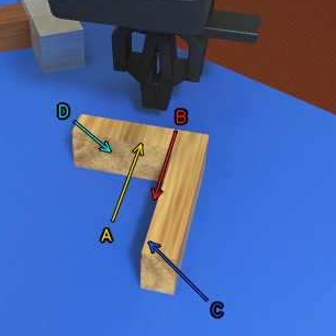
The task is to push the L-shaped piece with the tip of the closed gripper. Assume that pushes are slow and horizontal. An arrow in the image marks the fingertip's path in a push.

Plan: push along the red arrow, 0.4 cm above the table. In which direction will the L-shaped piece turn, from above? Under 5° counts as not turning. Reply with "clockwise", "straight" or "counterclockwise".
straight
